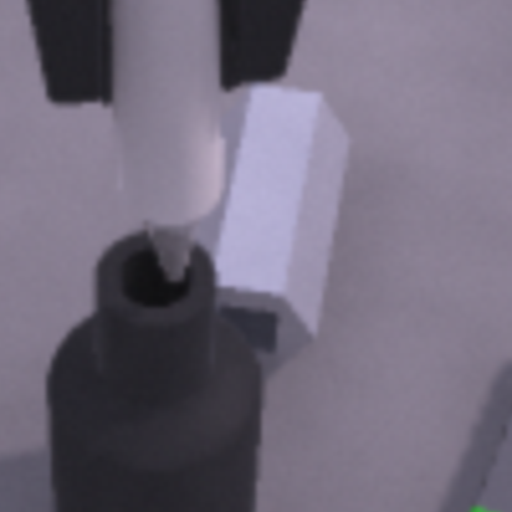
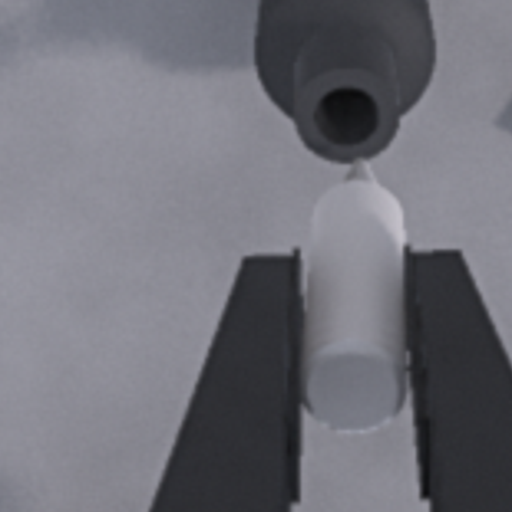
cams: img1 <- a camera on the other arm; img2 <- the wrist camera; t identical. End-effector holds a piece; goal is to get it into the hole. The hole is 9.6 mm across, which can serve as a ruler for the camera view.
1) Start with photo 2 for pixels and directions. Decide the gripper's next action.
Swing the piece's back end 2.1° right, pivoting on its tip. Shift the piece 1.6 mm left and 4.7 mm toward the camera. Then guide it straight in.

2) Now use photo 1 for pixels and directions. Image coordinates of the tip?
(174, 277)

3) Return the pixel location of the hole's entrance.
(155, 277)

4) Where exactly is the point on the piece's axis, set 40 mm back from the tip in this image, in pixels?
(164, 44)

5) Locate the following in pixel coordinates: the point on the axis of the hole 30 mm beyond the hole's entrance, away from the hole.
(156, 113)

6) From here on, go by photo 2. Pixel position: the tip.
(359, 162)

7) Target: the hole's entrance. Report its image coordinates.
(347, 116)

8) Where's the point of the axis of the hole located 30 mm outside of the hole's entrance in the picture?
(350, 220)

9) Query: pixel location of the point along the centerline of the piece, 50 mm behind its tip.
(353, 367)

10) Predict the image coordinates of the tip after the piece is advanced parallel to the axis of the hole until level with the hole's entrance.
(359, 145)

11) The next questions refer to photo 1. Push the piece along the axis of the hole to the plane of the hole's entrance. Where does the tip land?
(174, 305)
